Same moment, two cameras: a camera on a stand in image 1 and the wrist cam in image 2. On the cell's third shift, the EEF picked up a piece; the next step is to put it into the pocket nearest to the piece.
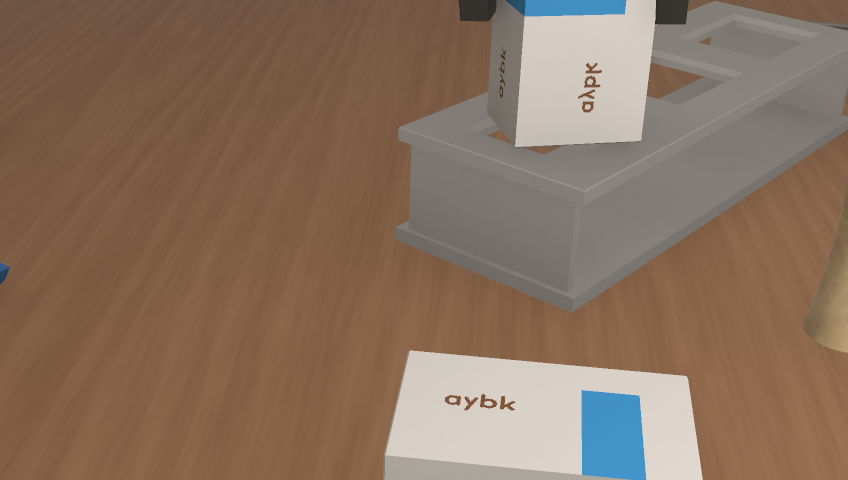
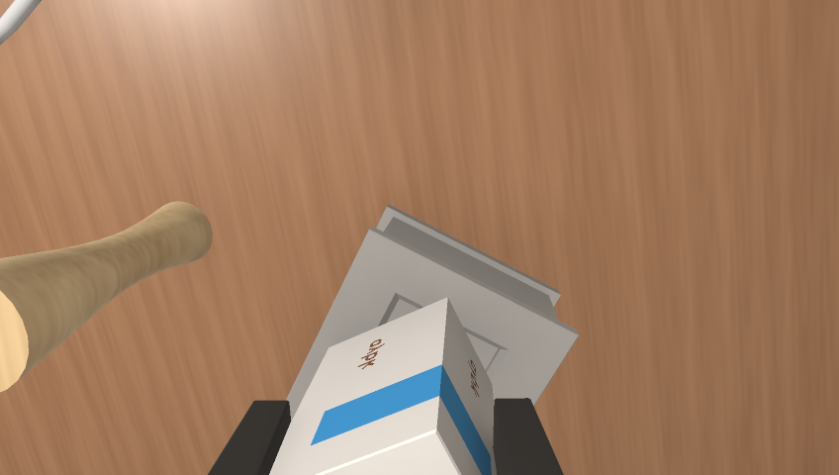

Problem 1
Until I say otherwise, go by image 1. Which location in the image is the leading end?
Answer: (561, 127)
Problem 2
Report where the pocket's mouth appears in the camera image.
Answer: (557, 124)
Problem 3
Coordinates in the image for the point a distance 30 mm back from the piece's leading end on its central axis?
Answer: (570, 29)
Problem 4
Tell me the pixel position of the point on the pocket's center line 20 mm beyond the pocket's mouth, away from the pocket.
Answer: (563, 61)
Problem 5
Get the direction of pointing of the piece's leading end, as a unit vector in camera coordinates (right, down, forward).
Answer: [-0.03, 0.90, 0.43]
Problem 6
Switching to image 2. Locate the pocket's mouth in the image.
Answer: (417, 383)
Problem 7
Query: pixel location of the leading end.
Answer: (410, 365)
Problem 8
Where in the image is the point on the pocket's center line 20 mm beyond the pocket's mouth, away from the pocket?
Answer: (410, 422)
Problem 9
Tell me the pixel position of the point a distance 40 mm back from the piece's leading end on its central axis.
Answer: (392, 455)
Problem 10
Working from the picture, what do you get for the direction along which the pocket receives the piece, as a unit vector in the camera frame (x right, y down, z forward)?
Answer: [0.09, -0.24, 0.97]
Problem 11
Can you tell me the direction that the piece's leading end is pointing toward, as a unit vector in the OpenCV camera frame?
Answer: [0.08, -0.27, 0.96]
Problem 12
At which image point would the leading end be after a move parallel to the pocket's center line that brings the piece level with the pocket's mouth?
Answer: (410, 362)
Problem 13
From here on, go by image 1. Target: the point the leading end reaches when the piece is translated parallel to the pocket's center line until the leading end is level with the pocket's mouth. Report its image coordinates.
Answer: (561, 133)
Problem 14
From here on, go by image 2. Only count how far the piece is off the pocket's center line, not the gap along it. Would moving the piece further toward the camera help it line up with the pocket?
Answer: No
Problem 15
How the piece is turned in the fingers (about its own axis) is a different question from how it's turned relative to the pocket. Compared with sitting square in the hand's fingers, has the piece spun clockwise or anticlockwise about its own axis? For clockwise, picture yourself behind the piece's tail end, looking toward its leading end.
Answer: anticlockwise
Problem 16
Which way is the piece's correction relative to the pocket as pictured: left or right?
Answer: Right
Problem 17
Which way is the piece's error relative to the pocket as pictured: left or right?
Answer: Left
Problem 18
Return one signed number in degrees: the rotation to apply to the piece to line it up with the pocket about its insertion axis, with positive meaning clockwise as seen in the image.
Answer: -37
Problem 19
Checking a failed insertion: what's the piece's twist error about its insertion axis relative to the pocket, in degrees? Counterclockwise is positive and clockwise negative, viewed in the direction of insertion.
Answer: -37°
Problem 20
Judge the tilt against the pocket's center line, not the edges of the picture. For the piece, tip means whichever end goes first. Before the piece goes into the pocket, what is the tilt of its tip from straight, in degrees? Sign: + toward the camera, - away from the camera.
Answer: +2°
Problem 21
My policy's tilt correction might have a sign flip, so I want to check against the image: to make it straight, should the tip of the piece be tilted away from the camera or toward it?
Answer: The tip should be tilted away from the camera.
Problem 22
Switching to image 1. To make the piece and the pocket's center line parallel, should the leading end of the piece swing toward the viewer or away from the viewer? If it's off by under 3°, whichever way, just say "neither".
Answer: neither
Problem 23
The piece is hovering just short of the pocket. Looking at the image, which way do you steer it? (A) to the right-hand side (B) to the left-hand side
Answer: B
